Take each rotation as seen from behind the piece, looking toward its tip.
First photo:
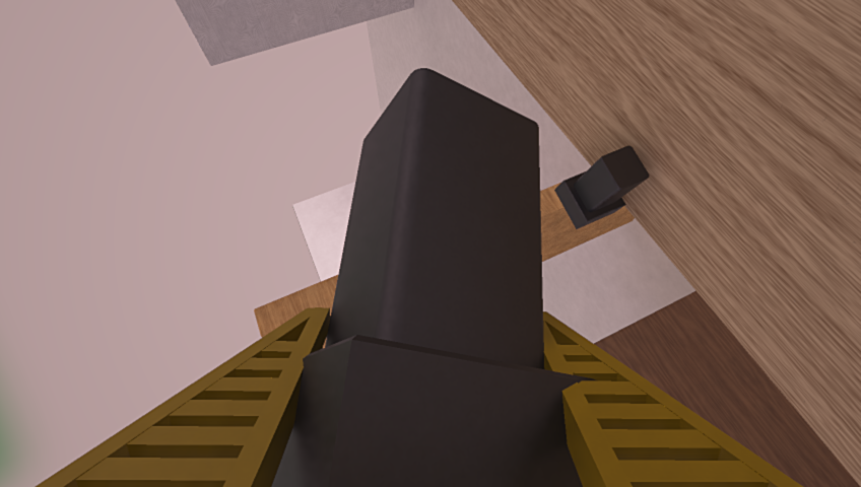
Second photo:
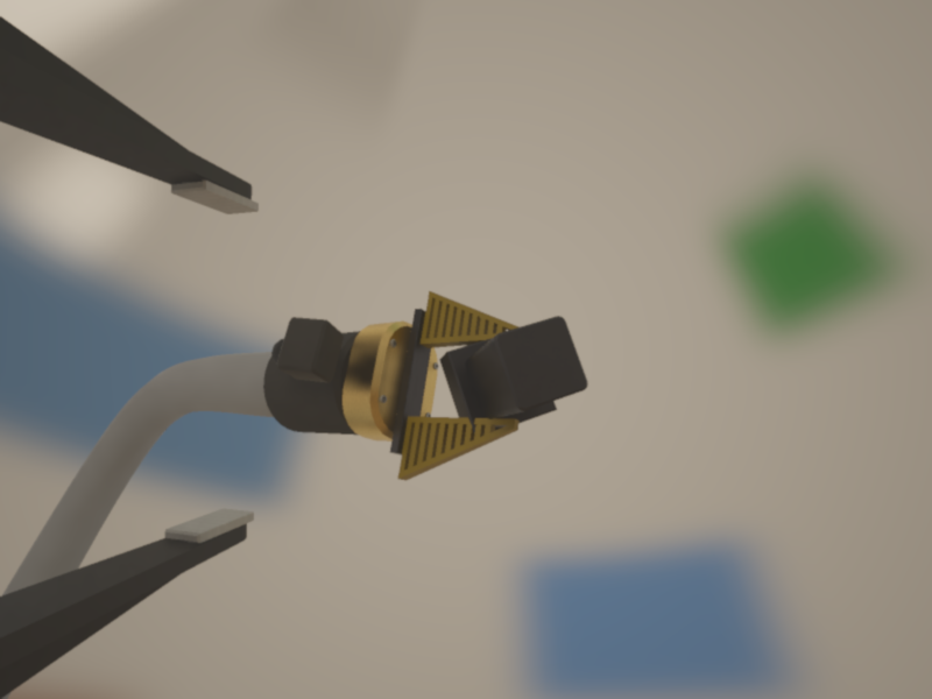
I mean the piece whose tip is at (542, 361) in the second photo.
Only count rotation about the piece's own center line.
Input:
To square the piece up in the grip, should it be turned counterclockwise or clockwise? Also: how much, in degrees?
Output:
28° counterclockwise

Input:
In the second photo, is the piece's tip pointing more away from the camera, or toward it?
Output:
Toward
